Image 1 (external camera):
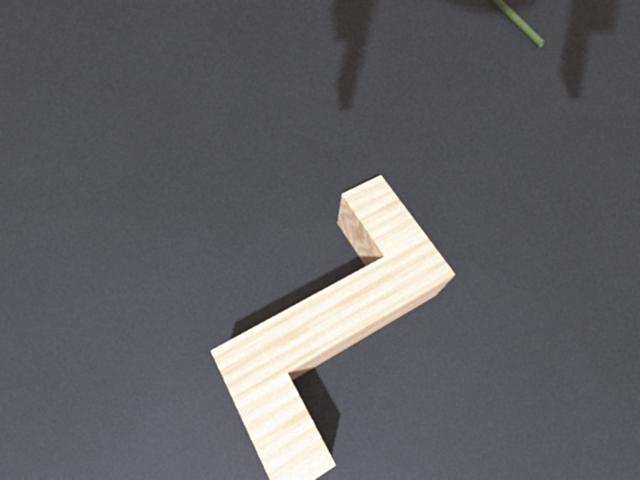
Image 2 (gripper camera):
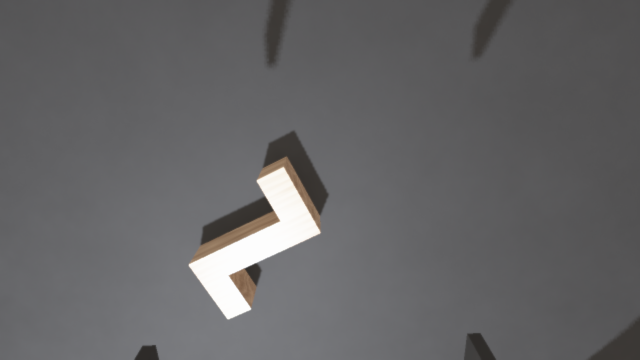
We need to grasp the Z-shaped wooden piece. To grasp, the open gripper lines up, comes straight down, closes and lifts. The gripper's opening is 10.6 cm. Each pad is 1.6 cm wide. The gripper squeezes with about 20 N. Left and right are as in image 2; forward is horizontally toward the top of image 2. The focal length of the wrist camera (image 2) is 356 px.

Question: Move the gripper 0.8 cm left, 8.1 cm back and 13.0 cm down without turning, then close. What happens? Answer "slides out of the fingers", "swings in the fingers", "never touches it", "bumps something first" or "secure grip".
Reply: bumps something first
